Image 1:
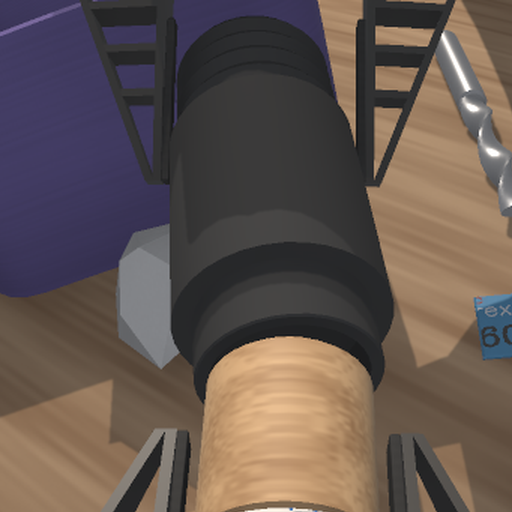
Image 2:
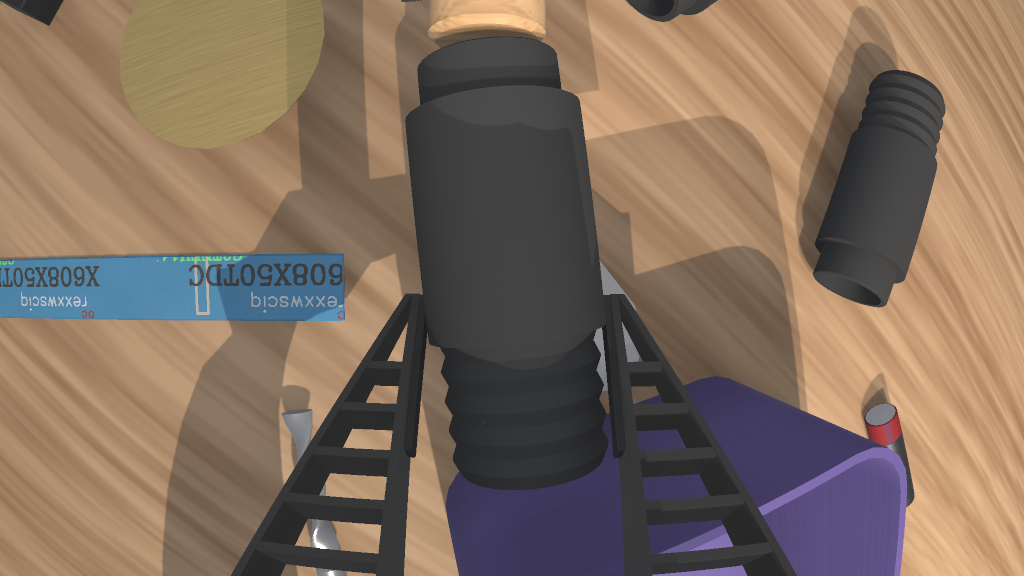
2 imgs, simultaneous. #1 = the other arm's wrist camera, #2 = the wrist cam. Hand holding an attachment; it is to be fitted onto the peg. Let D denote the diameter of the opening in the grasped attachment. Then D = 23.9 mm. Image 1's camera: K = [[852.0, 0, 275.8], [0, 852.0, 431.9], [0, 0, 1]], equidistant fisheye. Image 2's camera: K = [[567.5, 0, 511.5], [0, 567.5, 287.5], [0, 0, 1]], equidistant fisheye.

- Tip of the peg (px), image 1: [289, 385]
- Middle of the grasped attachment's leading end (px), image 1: [290, 378]
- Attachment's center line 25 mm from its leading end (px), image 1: [274, 257]
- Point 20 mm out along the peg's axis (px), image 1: [291, 285]
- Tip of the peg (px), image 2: [486, 41]
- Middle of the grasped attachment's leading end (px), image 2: [487, 63]
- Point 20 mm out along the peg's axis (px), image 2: [485, 139]
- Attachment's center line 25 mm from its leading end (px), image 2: [500, 184]
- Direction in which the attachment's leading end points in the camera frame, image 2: [-0.11, -0.99, -0.05]
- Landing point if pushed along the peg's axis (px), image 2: [487, 46]
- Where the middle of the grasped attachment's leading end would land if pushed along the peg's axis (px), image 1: [289, 398]

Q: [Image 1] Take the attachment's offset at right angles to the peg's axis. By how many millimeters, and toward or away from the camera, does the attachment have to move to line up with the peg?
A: 3 mm toward the camera.

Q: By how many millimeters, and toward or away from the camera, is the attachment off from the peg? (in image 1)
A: 3 mm away from the camera.

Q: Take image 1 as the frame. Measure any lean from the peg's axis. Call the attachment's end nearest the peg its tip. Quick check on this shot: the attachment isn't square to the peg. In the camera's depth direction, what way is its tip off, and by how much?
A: Away from the camera, 3°

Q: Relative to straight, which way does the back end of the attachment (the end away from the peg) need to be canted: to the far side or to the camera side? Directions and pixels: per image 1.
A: Far side

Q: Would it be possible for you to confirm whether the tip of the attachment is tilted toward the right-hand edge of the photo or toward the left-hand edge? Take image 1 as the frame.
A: It is tilted toward the right-hand edge.
